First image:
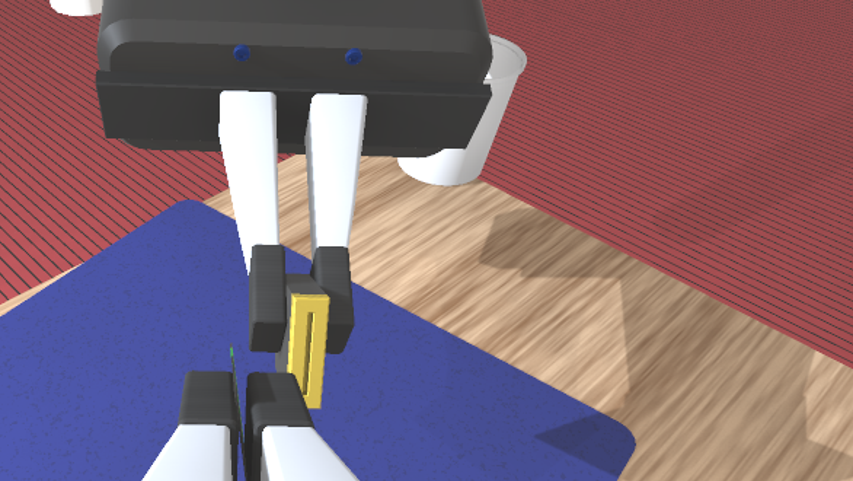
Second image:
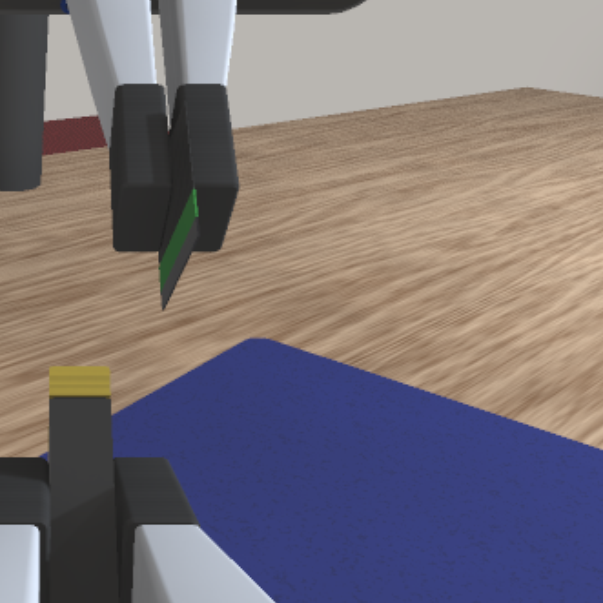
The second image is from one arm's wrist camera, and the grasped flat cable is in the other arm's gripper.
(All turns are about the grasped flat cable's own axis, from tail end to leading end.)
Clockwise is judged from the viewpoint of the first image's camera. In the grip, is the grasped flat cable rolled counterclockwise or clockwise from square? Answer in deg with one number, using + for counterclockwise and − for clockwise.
9
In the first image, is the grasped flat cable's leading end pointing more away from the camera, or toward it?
Away
